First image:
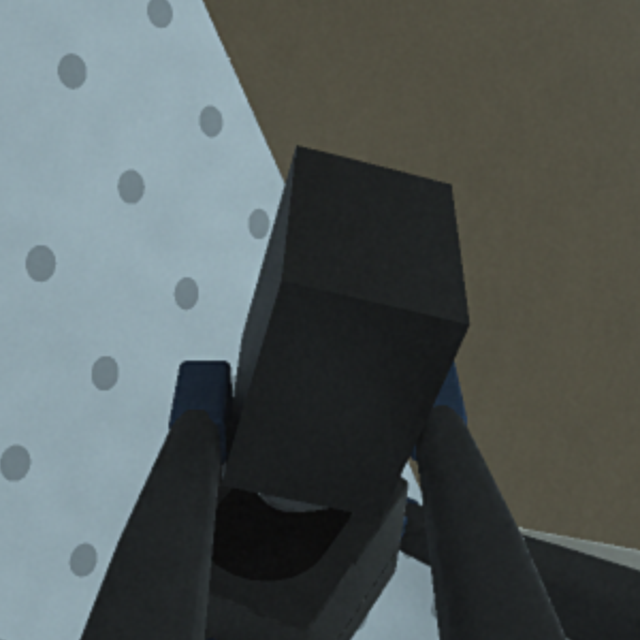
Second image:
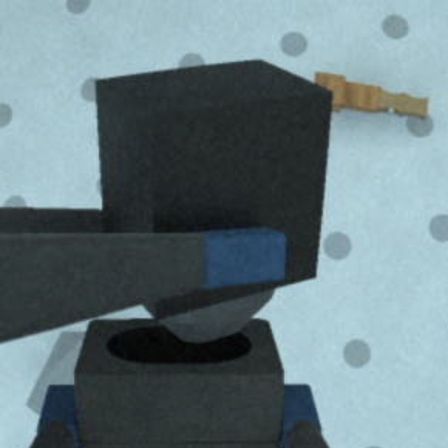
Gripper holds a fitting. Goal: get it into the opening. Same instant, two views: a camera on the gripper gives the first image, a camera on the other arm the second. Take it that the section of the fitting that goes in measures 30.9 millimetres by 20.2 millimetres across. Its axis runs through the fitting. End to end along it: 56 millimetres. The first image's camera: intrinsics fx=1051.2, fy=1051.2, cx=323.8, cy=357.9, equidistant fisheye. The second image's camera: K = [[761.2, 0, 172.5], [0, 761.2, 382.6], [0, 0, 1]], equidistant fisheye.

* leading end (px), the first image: x=286, y=477
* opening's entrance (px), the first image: x=279, y=517
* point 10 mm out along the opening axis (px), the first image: x=281, y=475
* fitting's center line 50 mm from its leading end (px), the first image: x=363, y=260
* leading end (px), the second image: x=208, y=325
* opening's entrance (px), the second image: x=179, y=343
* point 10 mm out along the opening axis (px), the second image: x=179, y=302
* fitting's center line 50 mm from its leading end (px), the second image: x=211, y=114
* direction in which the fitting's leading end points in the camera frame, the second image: [0.01, 0.78, 0.62]
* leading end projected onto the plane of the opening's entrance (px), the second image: x=208, y=340
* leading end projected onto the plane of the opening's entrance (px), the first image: x=286, y=492
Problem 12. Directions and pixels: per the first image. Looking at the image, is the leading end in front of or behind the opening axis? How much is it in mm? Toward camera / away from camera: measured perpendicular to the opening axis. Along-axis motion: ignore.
behind, 7.0 mm
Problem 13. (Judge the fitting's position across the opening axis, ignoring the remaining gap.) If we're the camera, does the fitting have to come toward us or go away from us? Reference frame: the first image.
toward us
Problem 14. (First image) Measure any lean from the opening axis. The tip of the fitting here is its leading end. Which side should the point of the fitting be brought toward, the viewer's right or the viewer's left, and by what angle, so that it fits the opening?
The viewer's right, 11°
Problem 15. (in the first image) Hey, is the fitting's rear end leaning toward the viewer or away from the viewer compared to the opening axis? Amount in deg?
toward, 6°
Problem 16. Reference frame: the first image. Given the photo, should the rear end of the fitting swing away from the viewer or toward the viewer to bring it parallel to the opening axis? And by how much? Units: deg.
away, 6°
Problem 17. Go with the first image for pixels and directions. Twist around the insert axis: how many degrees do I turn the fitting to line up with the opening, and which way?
26°, clockwise
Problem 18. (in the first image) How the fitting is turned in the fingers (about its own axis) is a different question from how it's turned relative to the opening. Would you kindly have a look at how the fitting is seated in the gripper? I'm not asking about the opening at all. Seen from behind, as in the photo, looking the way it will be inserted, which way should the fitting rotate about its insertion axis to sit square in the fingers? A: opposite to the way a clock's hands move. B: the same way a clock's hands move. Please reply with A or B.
A
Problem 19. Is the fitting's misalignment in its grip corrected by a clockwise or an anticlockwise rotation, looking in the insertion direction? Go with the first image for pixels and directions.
Anticlockwise
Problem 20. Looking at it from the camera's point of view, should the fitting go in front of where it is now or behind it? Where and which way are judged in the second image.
front
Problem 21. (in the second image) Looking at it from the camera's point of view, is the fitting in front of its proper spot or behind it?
behind
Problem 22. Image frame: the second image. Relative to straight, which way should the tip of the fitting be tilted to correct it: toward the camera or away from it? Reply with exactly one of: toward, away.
toward
